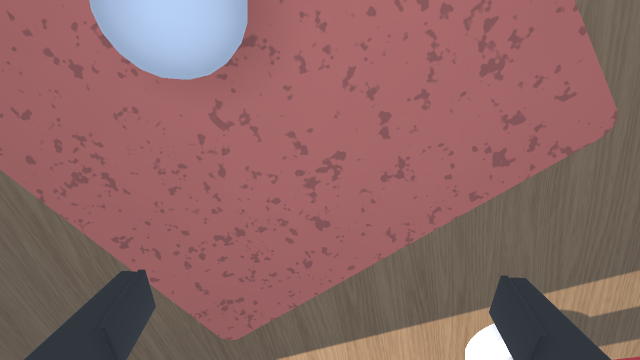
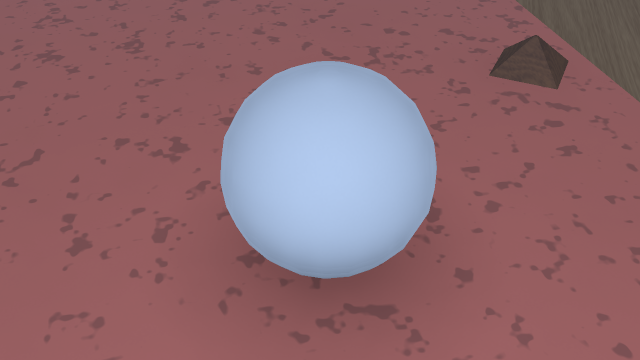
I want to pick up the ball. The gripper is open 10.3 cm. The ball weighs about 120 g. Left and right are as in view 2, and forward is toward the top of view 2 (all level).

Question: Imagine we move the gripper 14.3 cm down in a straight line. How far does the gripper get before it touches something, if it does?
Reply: All the way
